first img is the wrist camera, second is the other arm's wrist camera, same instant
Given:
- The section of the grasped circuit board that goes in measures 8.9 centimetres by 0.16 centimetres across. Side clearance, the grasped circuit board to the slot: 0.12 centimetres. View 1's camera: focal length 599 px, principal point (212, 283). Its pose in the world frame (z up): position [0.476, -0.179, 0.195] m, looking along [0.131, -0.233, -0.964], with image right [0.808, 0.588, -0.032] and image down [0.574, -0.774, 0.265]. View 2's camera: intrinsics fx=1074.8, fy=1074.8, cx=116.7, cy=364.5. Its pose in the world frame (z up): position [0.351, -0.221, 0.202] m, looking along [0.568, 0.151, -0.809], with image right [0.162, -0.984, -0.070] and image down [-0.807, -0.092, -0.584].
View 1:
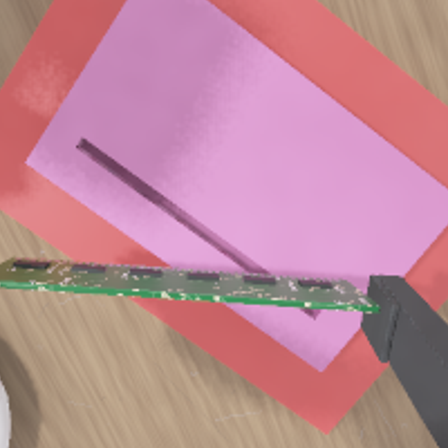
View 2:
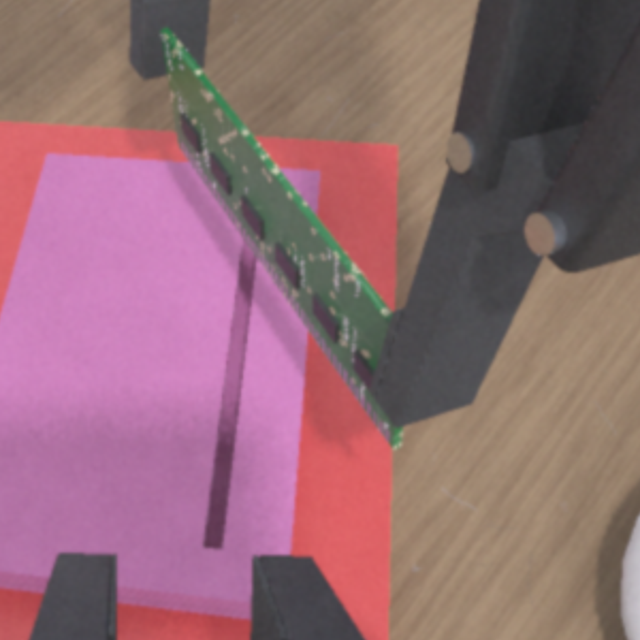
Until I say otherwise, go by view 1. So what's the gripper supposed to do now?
Tilt the grasped circuit board's tail end 3.5 degrees left and 3.9 degrees down in the image, pivoting on its leading end. Twist it 31.8 degrees clockwise, as seen from its tail end. Shift the grasped circuit board 4.3 mm right and 5.7 mm up in the image. Then slide it straight in.
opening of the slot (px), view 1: (202, 231)
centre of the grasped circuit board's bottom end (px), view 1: (181, 271)
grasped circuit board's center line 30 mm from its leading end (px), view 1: (178, 295)
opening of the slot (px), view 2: (236, 358)
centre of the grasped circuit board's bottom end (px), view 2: (275, 278)
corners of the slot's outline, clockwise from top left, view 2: (246, 205), (263, 206), (222, 549), (202, 547)
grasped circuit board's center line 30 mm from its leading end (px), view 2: (268, 163)
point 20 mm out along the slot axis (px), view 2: (238, 299)
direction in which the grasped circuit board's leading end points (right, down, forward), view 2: [0.16, 0.60, 0.79]
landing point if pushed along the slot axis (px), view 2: (269, 361)
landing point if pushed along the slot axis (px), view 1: (188, 249)
